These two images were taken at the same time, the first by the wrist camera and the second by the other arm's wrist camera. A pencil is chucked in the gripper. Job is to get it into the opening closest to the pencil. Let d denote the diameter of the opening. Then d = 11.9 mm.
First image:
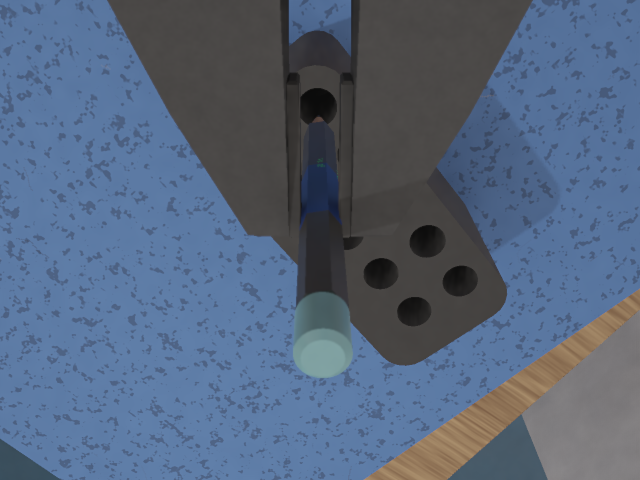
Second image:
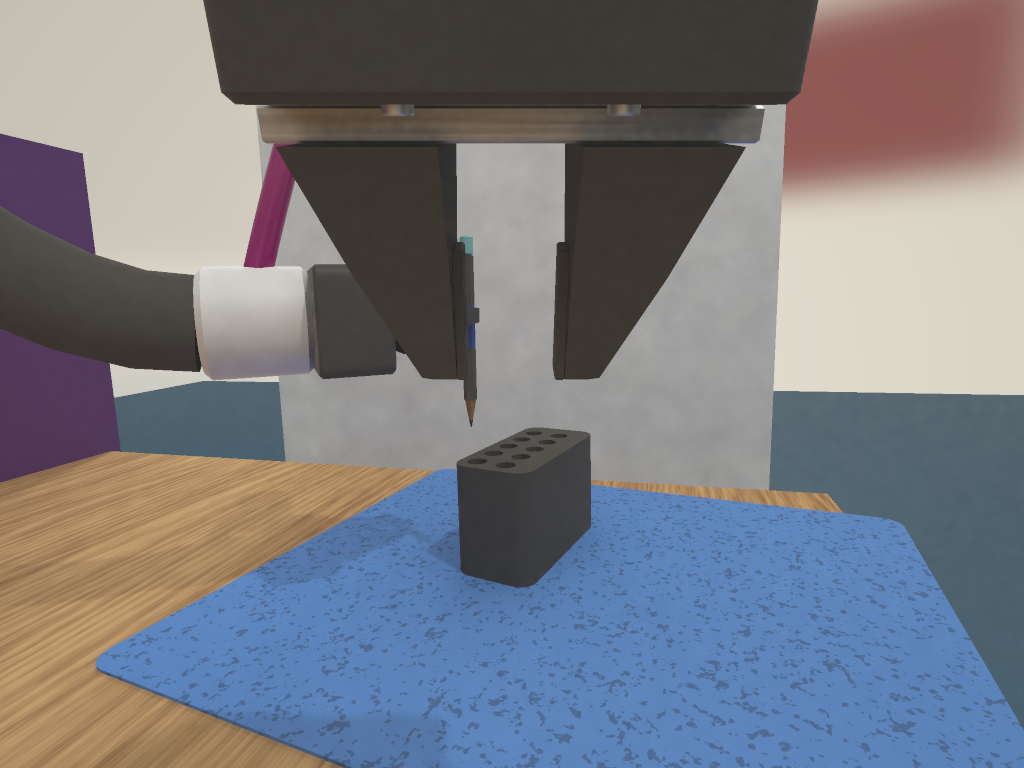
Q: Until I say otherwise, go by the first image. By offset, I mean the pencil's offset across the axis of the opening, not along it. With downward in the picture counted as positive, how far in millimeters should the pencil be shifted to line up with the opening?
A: +3 mm

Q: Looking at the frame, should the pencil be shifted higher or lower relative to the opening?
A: Lower
